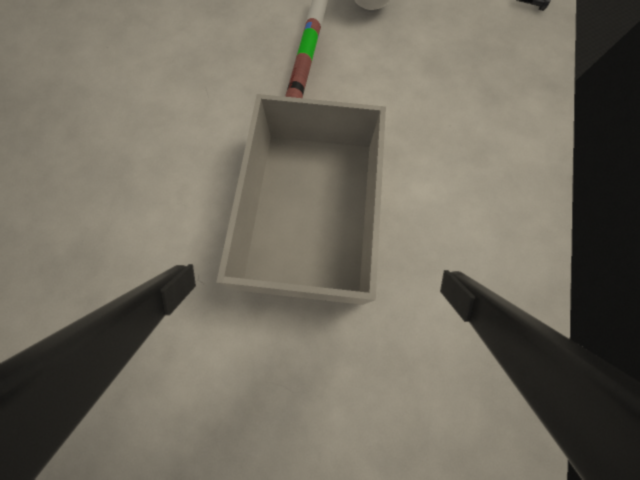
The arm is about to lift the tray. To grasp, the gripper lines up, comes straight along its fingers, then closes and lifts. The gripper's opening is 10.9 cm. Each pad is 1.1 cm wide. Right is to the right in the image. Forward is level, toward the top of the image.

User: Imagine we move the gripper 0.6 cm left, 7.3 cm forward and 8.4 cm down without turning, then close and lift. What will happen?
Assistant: It's held firmly, and lifts cleanly.
